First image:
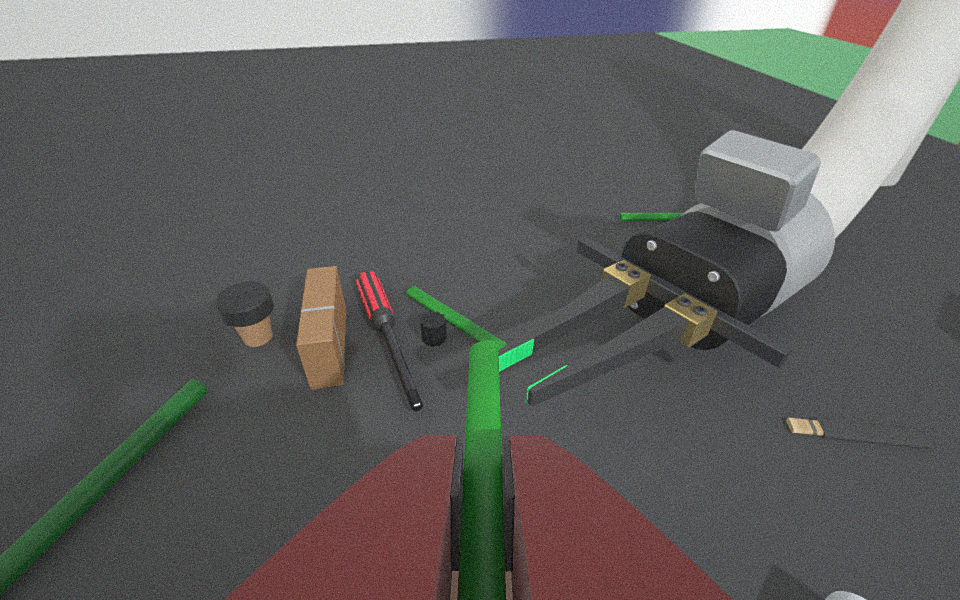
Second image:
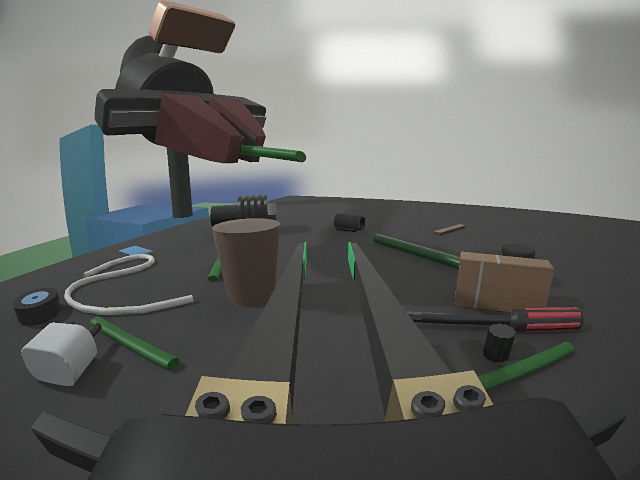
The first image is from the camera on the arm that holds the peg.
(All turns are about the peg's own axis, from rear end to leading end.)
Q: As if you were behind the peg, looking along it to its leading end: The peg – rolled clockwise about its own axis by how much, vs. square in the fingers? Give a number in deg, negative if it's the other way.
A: -17
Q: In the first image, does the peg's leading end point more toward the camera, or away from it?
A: Away
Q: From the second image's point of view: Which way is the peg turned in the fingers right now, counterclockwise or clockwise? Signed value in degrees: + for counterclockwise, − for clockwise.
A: -17
